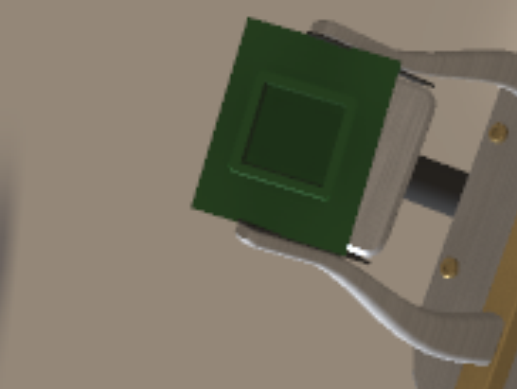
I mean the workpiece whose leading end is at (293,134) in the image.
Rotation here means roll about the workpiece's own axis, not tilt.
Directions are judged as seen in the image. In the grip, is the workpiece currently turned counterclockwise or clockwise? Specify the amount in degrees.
4.1 deg counterclockwise
